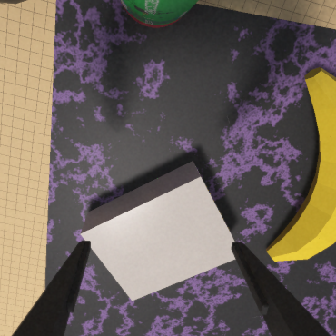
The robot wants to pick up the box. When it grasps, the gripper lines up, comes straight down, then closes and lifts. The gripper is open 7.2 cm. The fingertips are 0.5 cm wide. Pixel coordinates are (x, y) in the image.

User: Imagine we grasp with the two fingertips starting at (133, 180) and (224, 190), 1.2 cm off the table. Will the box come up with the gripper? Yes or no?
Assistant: No
